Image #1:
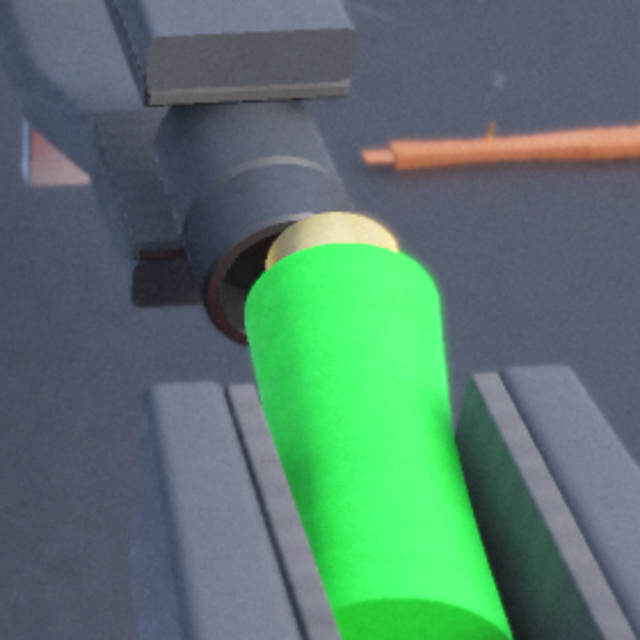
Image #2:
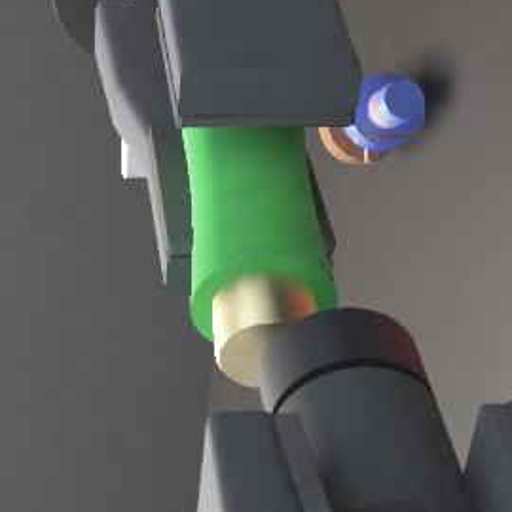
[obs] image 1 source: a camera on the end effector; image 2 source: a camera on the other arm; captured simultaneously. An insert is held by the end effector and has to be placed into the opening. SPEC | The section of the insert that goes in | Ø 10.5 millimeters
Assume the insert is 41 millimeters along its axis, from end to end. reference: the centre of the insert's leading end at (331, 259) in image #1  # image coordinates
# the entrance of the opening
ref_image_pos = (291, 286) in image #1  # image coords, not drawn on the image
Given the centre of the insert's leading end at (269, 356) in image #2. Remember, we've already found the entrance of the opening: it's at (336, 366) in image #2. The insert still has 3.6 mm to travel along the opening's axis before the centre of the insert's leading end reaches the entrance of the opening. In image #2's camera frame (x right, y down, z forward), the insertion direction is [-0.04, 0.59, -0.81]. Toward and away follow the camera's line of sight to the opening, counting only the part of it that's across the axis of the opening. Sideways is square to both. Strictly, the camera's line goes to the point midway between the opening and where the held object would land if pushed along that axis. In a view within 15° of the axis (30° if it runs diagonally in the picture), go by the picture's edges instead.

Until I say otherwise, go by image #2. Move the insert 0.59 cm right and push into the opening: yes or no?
No. Tilt the insert's rear end 5° left and 8° farther from the camera, pivoting on its tip. Then make that move, and guide it straight in.

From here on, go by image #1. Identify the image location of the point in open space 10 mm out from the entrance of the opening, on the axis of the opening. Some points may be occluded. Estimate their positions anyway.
(322, 363)

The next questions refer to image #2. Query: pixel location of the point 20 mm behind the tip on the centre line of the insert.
(253, 217)

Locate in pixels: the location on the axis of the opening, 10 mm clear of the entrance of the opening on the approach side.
(318, 302)

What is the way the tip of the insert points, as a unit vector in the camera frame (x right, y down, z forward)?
[-0.08, 0.71, -0.70]

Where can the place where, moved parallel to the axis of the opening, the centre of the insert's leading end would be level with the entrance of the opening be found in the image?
(275, 380)

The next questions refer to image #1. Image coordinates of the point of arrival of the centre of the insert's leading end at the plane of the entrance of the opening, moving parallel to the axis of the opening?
(319, 233)
